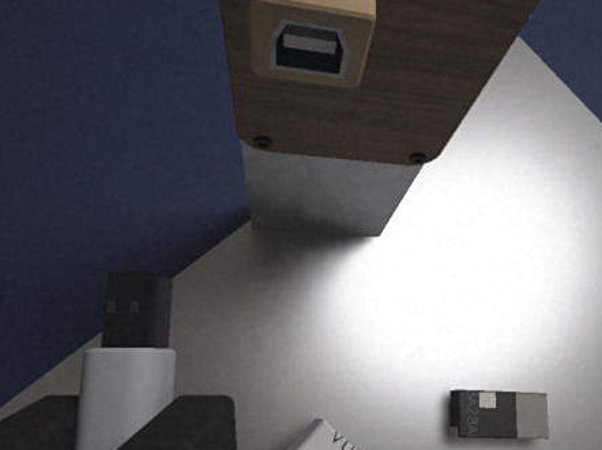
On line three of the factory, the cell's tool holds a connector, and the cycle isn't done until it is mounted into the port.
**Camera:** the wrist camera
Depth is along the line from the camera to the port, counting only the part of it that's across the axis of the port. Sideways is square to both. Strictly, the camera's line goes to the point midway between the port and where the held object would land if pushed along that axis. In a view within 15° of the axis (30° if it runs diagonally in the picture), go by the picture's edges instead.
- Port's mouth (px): [309, 49]
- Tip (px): [138, 274]
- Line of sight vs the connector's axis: 81 deg
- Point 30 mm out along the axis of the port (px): [303, 279]
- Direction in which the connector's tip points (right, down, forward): [0.00, -0.99, 0.16]

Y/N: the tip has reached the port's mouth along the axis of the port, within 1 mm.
No
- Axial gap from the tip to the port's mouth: 22.2 mm
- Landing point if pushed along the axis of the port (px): [152, 152]
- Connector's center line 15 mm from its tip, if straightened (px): [128, 367]
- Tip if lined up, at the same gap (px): [305, 213]

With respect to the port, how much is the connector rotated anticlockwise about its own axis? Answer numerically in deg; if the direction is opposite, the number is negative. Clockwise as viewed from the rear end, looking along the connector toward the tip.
14

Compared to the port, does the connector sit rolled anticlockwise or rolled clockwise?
Anticlockwise

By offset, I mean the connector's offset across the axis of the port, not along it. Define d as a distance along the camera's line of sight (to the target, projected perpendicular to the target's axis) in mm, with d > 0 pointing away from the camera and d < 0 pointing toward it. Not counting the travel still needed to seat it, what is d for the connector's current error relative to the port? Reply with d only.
34.5

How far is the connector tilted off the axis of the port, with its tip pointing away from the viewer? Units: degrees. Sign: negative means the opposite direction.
-5
